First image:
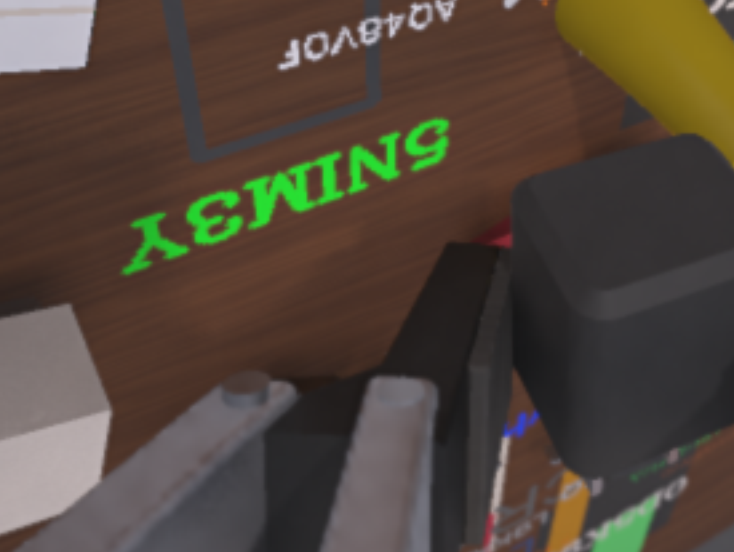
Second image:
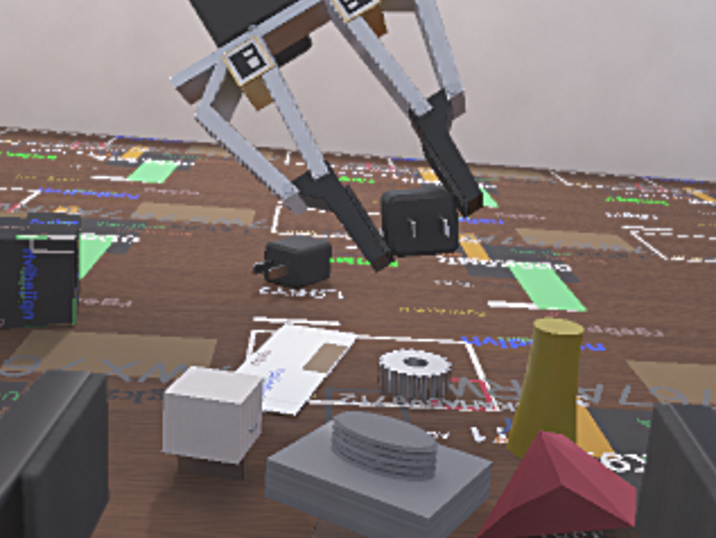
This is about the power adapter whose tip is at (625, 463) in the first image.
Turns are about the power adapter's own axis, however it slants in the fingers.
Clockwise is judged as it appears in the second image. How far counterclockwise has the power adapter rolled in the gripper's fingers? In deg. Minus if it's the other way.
-28
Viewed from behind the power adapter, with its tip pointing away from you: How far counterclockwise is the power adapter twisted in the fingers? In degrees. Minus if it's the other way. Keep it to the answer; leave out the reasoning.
28
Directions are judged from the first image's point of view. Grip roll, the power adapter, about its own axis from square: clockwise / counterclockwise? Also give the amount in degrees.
28° counterclockwise
